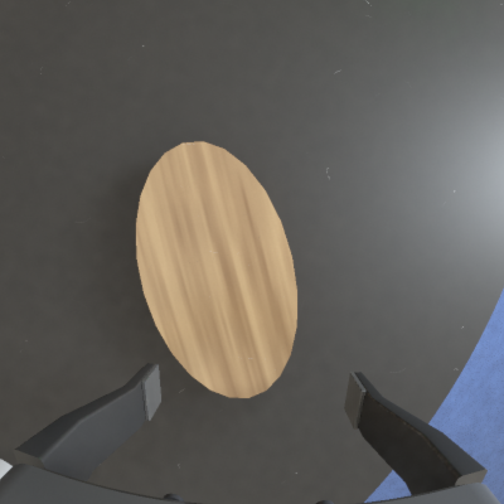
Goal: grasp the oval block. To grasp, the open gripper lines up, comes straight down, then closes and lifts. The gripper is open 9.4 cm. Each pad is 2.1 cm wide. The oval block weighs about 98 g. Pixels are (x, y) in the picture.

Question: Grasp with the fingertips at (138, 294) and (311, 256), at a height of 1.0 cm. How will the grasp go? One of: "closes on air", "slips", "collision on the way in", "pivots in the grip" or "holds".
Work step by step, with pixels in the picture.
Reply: Way in: clear.
The fingers overlap it by 1.0 cm from their tips.
Width at the pads: 7.5 cm
Once gripped, the pads press on it head-on.
Weight: about 98 g
Center of mass: (217, 272), 0.2 cm horizontally from the middle of where it's gripped
The pads can hold that.
Answer: holds
